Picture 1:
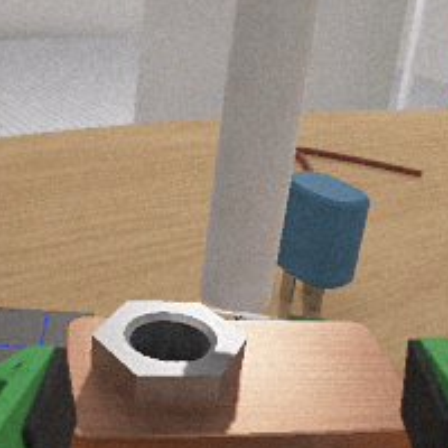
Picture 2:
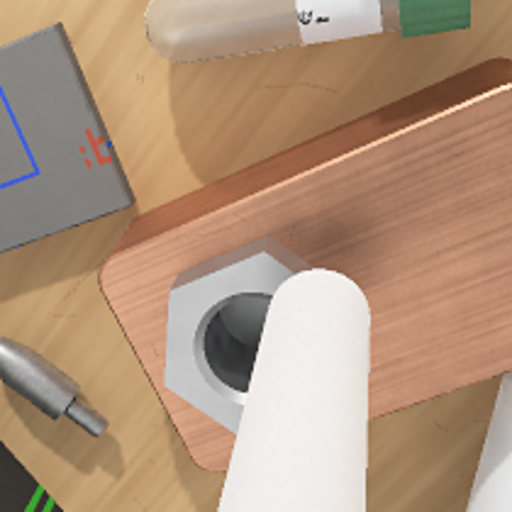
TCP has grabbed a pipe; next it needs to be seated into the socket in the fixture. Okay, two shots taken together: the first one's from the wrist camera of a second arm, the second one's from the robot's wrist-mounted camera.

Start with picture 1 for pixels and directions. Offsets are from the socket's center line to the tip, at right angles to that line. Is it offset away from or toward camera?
Away

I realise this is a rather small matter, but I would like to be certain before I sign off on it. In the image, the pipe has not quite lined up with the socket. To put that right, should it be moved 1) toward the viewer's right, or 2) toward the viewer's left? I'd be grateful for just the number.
2

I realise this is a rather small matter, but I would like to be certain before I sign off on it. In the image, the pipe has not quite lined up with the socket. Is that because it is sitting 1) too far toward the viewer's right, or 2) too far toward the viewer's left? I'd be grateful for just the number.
1
